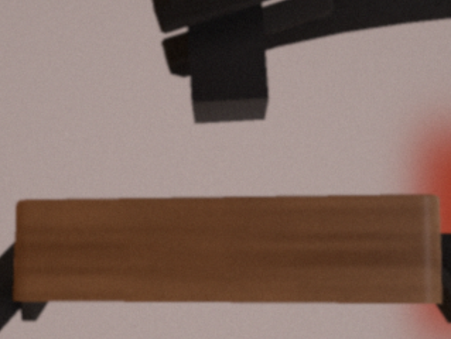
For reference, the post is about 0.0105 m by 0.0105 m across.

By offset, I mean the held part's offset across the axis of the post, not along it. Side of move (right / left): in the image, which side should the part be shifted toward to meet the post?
Left

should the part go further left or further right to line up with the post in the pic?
further left

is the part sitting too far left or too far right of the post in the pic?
too far right

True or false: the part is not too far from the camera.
False

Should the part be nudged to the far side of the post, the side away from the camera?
No

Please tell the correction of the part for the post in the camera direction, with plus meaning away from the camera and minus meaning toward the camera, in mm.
-4.1 mm

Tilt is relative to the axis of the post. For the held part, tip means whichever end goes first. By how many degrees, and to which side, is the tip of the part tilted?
4° to the right

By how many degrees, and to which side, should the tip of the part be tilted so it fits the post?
4° to the left

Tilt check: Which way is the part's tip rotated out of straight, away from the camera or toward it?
The tip is rotated 3° toward the camera.
